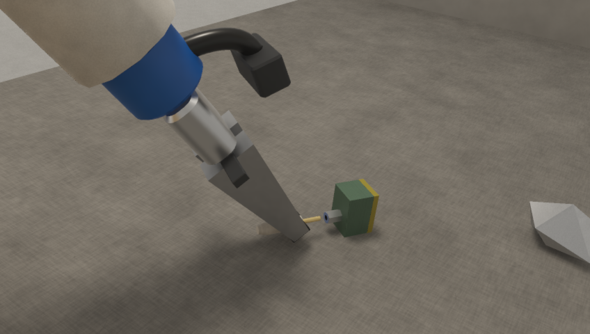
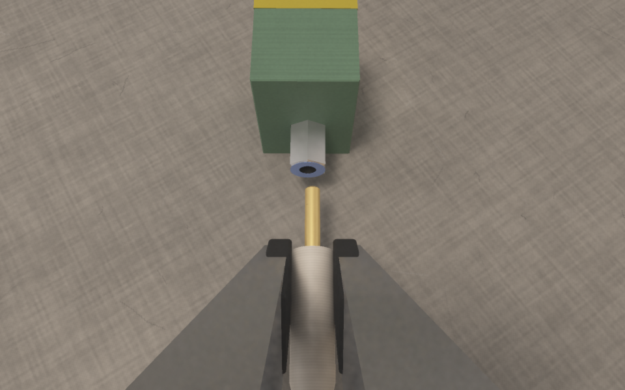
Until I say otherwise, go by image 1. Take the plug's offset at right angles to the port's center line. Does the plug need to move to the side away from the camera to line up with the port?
Yes

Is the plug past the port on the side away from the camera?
No
